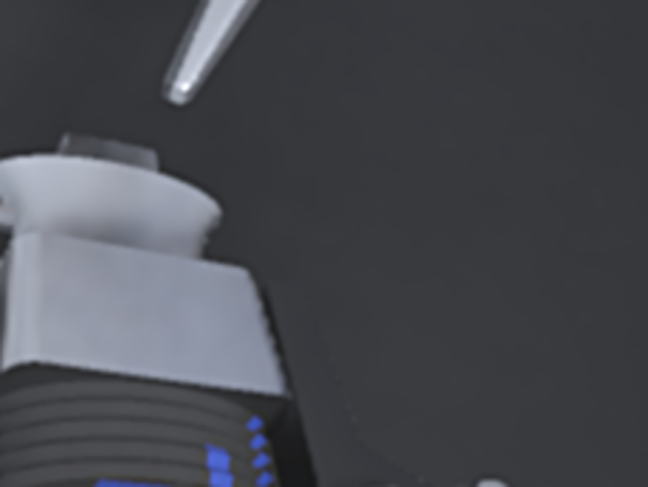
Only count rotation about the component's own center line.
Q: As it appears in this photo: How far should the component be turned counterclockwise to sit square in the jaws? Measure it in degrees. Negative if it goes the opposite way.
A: 15
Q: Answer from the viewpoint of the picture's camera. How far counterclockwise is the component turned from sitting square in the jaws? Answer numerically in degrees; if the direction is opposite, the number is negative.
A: -15
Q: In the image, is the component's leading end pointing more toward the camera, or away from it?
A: away
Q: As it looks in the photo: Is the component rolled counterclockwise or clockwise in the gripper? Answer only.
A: clockwise
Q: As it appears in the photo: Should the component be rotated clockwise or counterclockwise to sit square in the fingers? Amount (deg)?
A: counterclockwise, 15 degrees
